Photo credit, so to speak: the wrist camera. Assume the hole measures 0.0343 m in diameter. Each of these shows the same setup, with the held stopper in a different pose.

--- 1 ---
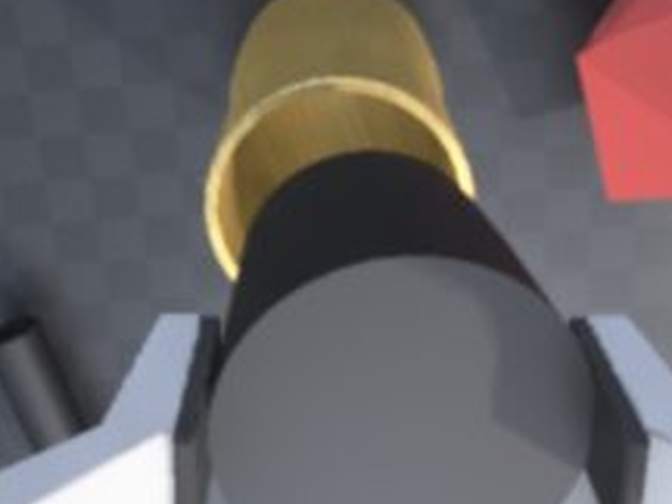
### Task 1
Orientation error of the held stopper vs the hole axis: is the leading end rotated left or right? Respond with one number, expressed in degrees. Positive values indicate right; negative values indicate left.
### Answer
-4
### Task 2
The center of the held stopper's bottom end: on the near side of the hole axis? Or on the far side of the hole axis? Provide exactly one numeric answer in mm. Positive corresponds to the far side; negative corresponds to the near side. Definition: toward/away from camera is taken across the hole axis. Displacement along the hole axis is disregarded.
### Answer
0.4
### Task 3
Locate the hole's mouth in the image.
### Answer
[340, 210]
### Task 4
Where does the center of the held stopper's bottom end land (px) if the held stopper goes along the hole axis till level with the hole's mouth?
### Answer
[361, 211]

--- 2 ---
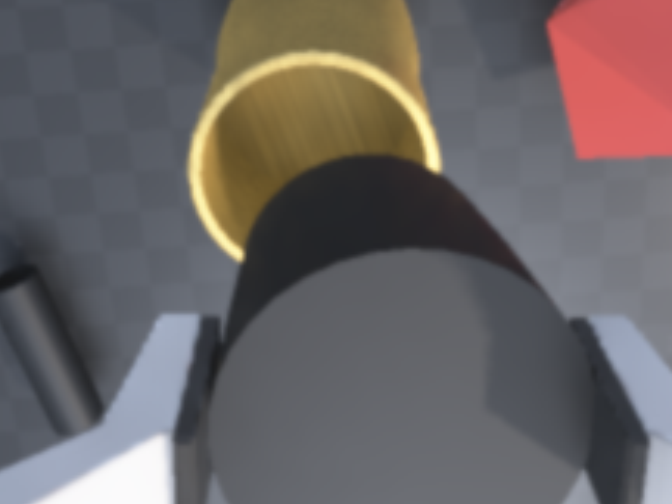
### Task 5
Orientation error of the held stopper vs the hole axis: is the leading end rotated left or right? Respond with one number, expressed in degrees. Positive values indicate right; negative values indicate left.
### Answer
-4
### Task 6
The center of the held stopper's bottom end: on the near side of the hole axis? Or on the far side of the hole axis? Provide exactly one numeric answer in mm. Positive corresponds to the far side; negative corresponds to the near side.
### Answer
0.4
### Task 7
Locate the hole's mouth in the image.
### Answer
[314, 174]
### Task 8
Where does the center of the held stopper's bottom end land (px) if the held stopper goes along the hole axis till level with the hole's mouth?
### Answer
[359, 175]

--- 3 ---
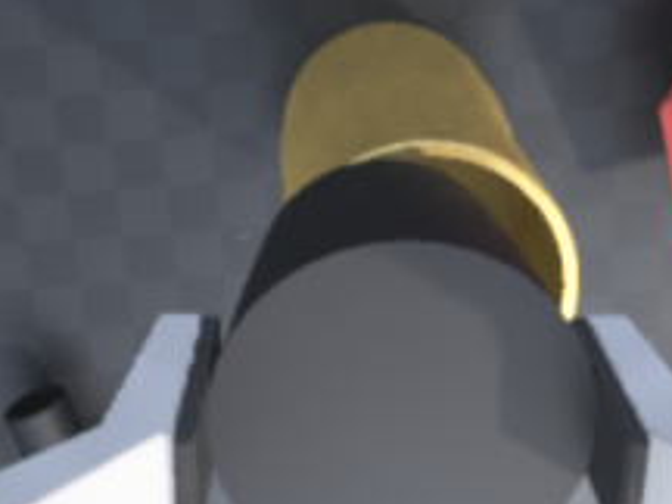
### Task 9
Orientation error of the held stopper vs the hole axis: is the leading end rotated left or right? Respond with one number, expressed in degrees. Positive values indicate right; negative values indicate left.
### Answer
0
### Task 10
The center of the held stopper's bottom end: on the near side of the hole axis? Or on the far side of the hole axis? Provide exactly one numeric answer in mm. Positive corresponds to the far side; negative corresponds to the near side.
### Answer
-2.5
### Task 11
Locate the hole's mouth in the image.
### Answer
[426, 289]
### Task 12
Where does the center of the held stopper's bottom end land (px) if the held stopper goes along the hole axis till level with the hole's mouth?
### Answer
[382, 277]

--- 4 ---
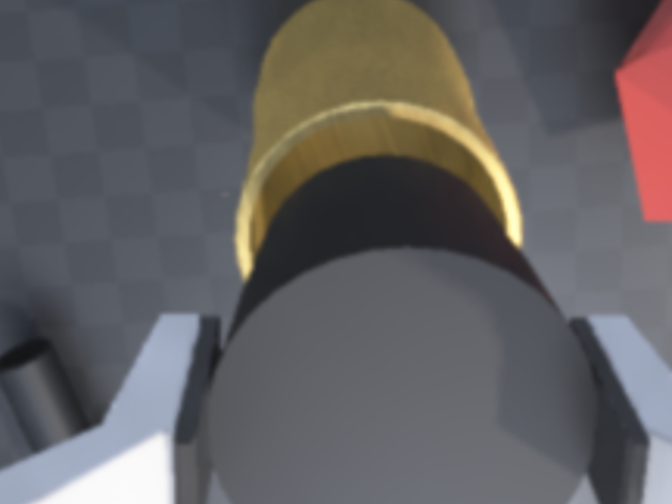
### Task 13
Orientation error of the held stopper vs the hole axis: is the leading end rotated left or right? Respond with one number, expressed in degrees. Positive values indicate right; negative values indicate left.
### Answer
0
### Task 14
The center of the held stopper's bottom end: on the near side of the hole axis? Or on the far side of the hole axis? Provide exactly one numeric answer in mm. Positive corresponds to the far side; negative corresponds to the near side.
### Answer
0.0
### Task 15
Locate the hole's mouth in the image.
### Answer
[378, 241]
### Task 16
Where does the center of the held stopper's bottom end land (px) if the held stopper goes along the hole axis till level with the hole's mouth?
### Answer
[378, 241]

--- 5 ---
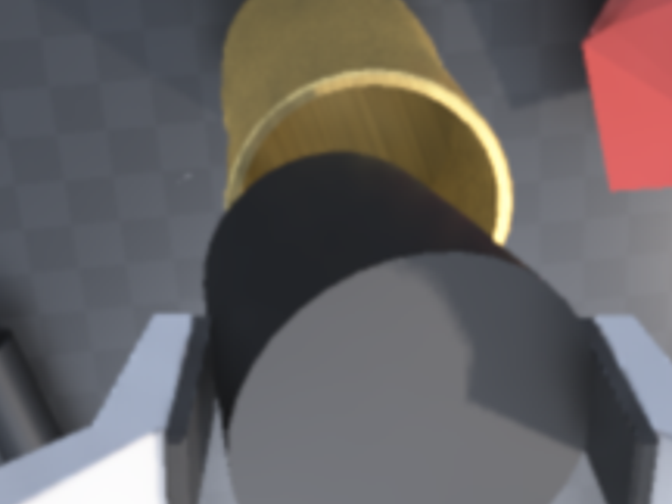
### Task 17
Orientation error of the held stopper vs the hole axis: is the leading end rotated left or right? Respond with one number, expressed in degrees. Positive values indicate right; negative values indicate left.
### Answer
-9
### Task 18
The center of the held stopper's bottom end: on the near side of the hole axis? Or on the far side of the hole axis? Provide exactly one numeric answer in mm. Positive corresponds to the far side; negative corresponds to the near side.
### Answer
1.7
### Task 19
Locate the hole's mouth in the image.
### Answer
[370, 211]
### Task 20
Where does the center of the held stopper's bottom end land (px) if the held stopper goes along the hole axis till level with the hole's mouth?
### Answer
[322, 236]
